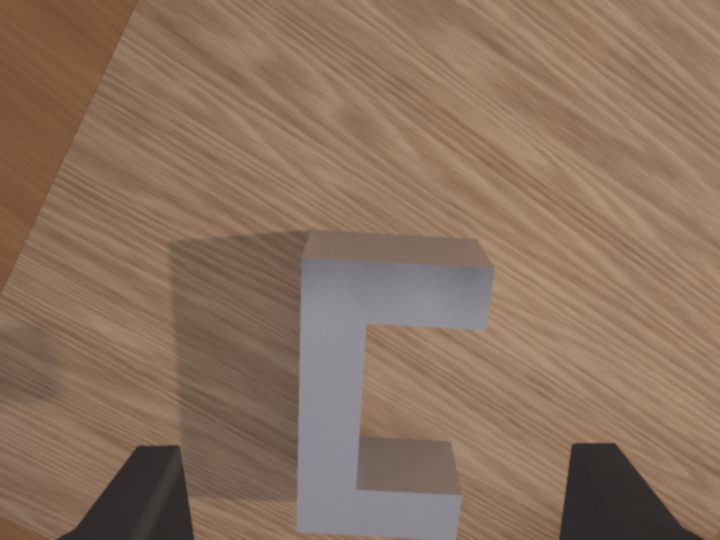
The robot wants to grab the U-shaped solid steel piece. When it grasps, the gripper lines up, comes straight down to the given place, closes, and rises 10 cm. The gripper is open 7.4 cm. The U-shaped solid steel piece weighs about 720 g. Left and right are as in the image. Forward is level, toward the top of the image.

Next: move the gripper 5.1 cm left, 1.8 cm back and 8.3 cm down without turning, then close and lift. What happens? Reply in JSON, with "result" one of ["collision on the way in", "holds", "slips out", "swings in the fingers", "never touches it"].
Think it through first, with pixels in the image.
Open fingertips: (118, 363) and (330, 361)
Their height above the table: 0.6 cm
Way in: a finger hits the U-shaped solid steel piece at (329, 428).
Answer: {"result": "collision on the way in"}

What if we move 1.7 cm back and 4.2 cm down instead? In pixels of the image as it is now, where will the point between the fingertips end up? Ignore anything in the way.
(373, 433)

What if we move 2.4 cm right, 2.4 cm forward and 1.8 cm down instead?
(487, 341)

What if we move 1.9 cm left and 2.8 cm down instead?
(295, 411)
